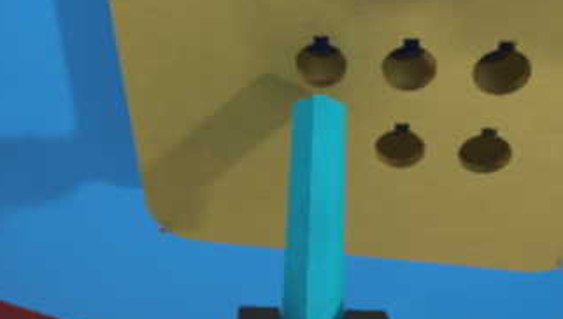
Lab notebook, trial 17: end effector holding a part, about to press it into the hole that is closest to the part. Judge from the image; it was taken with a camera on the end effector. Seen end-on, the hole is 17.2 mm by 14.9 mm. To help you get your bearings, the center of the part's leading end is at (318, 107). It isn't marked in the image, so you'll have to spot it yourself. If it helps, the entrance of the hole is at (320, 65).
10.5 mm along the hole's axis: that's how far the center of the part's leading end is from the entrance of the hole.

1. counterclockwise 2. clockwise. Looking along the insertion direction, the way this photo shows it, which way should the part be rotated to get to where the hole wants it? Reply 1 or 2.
1
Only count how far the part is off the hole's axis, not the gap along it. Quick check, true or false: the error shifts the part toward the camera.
False
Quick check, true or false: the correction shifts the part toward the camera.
True
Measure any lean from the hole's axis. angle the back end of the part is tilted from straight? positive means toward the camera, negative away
-34°
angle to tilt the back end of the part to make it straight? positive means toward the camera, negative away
+34°
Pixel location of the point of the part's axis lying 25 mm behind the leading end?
(316, 199)
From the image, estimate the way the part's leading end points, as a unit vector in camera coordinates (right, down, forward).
[0.09, -0.90, 0.43]
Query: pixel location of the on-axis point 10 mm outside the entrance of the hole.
(319, 85)
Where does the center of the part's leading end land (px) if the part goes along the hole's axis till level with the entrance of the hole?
(320, 85)
